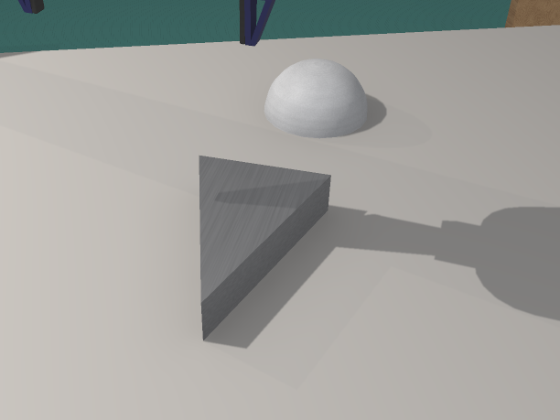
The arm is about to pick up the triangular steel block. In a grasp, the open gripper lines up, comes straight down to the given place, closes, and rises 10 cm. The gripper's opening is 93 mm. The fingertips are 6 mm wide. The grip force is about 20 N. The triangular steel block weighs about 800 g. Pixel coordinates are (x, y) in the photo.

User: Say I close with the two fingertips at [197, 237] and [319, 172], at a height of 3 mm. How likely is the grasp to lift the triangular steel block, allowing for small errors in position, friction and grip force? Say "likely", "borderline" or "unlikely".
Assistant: unlikely
